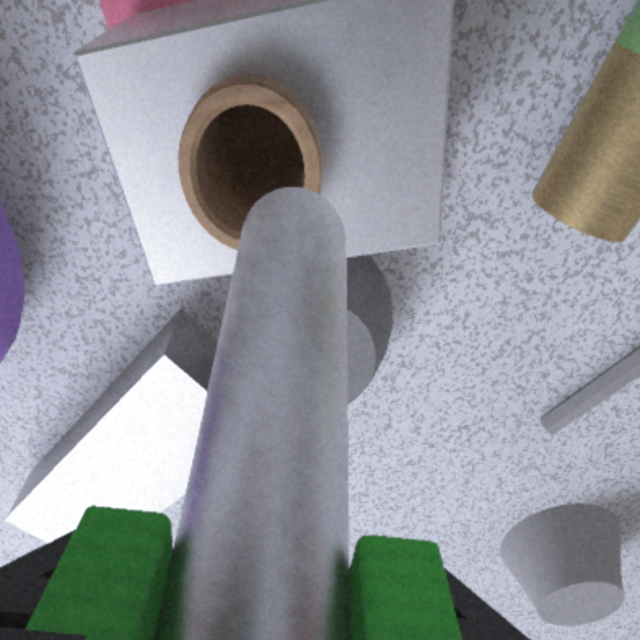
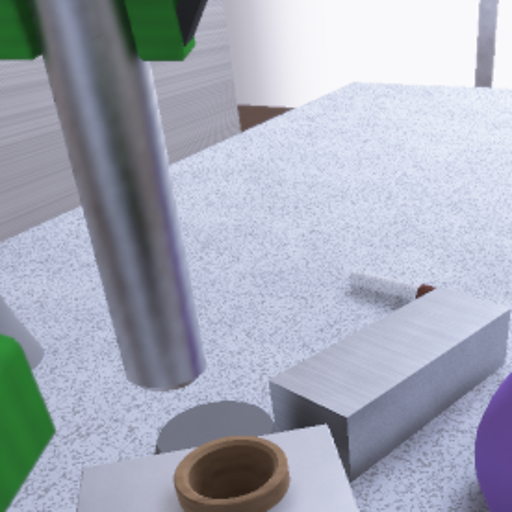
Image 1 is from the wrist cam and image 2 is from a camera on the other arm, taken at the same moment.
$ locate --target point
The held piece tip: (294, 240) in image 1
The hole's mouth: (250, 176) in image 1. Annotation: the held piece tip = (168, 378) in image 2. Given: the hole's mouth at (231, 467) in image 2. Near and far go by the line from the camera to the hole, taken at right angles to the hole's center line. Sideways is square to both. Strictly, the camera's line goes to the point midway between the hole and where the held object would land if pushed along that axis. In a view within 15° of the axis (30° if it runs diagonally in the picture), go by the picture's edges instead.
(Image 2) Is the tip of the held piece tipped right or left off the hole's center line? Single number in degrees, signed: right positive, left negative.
-1
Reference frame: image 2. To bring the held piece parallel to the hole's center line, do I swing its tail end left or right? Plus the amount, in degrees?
1° left
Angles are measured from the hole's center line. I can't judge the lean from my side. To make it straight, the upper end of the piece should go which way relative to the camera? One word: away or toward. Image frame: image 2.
toward
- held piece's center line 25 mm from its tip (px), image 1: (284, 336)
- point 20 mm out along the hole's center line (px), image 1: (238, 218)
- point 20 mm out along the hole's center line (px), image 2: (216, 397)
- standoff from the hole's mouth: 25 mm
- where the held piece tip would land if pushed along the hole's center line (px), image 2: (191, 468)
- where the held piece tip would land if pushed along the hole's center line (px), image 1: (299, 184)
